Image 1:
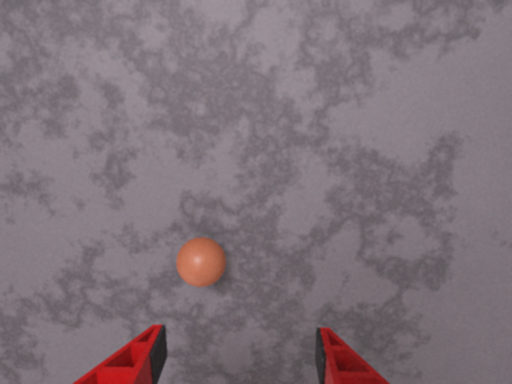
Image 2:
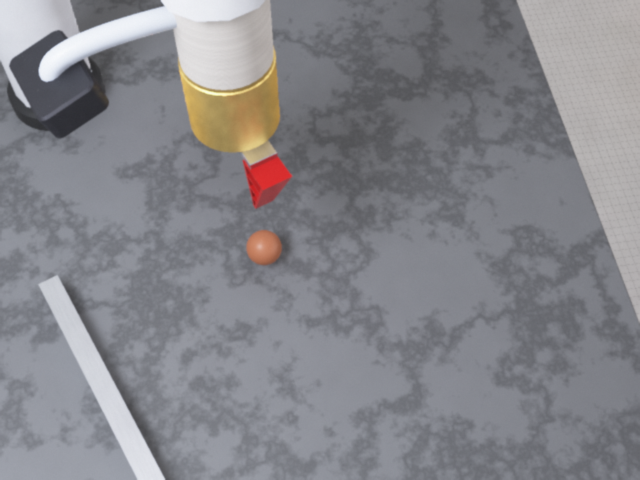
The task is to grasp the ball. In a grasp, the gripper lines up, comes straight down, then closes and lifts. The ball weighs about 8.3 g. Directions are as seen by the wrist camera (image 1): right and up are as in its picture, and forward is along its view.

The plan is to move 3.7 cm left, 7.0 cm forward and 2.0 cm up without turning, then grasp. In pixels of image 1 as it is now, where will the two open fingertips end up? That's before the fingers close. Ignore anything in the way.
(133, 263) and (236, 264)

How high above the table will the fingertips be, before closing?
1.7 cm

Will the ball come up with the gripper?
Yes.

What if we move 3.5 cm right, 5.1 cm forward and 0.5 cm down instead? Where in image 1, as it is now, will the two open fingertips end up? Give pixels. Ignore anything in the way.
(250, 314) and (363, 316)

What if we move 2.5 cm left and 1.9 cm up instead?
(108, 295) and (256, 297)
